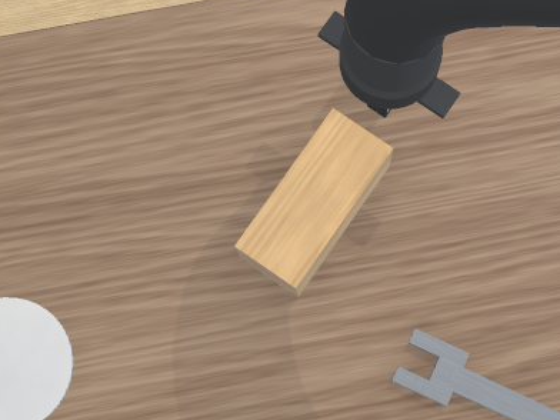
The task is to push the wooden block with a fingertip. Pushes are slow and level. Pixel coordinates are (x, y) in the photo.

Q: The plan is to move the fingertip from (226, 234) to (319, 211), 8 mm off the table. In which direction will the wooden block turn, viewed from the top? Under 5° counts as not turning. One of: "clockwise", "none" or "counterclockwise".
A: counterclockwise
